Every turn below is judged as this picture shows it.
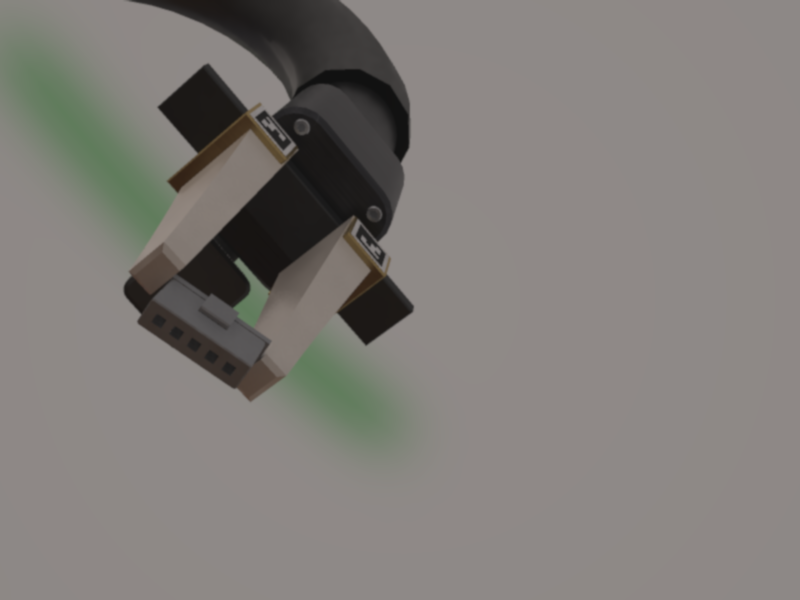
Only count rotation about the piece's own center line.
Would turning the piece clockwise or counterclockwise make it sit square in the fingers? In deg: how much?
15° clockwise
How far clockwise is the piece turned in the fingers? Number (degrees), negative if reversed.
-15
